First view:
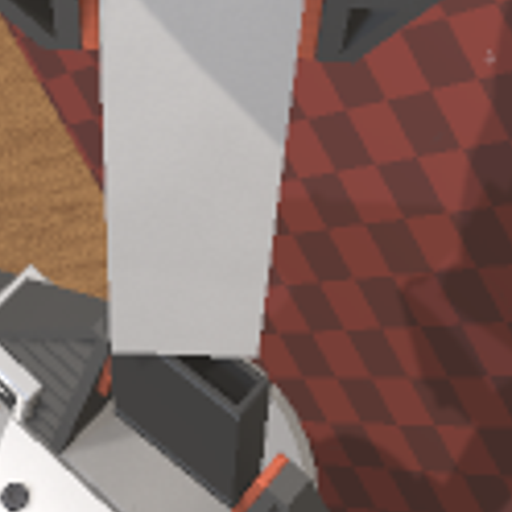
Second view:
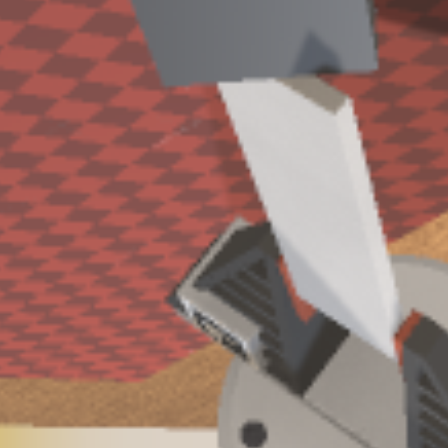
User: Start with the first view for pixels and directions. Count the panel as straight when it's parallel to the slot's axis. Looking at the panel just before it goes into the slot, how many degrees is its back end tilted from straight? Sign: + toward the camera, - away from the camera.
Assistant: -2°
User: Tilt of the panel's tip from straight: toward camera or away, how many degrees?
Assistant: Toward, 2°
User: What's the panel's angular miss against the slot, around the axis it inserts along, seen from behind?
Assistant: 38 degrees counterclockwise
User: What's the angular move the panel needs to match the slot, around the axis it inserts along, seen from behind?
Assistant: 38 degrees clockwise
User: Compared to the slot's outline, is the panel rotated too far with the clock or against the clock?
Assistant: against
